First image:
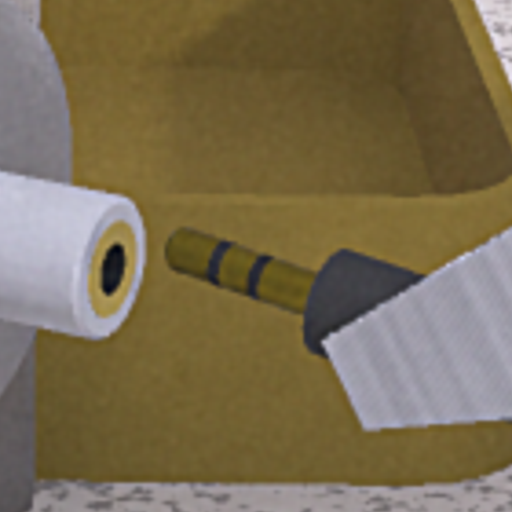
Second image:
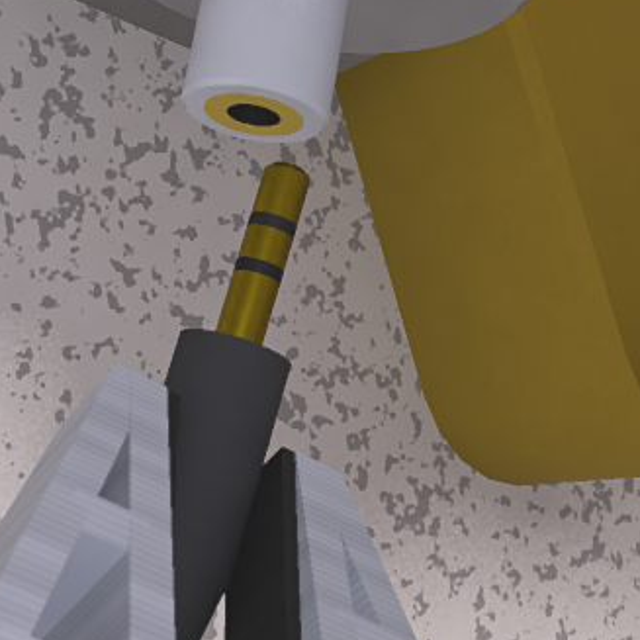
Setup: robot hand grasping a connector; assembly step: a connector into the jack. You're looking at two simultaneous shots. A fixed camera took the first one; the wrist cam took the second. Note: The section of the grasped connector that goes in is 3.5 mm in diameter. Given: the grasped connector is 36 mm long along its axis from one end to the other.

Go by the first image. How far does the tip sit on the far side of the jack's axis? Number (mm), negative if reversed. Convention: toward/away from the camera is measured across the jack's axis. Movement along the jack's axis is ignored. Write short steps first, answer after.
The first image: tip at (173, 246), jack at (112, 268)
The second image: tip at (289, 168), jack at (253, 115)
Let g be the gap along the axis, d the offset away from the first image's camera, and s the offset downward in the first image
s ≈ -2.7 mm
In the first image it looks 4.2 mm out along the axis: 0.89 g + 0.45 d = 4.2
In the second image it looks 3.3 mm across the axis (right is positive): 0.62 d - 0.79 s = 3.3
Solving: g = 3.8 mm, d = 1.9 mm
Final answer: 1.9

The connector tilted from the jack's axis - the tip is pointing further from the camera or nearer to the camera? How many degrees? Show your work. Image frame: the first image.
If it were straight, the connector would be seen about 64° from end-on
It's seen about 62° from end-on
Its rear end leans 64 - 62 = 2° nearer to the camera, so its tip points further from the camera
Final answer: further, 2 deg

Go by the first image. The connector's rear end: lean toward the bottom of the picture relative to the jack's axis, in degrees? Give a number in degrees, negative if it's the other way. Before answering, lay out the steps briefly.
Tip at (173, 246)
10 mm back along its center line: (284, 285)
If it were straight, that would be at (290, 271)
The difference has a component of 15.1 px toward the bottom of the picture
At about 13.39 px/mm, that's 15.1 / 13.39 = 1.1 mm
Its rear end leans asin(1.1 / 10) = 6° that way, so its tip points toward the top of the picture
Final answer: 6
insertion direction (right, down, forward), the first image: [-0.86, -0.13, 0.49]
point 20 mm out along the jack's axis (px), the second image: (205, 375)
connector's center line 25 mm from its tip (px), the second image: (189, 502)
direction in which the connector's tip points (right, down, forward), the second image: [0.28, -0.90, 0.34]
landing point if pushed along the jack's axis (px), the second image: (297, 122)
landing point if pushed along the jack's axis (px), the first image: (130, 237)
